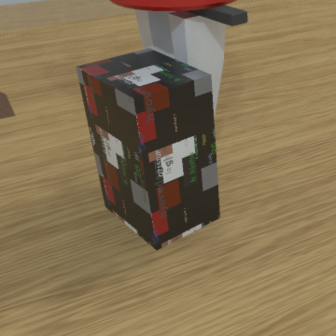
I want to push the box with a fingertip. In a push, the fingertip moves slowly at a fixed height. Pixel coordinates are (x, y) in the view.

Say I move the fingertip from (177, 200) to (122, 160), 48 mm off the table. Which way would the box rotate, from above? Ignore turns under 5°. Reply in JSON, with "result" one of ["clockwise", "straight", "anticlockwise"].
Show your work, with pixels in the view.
In the view, it goes mostly left.
The center of mass is at (153, 147).
The push's line passes below the center of mass.
Pushing left, below the center of mass, turns it clockwise.
Answer: {"result": "clockwise"}
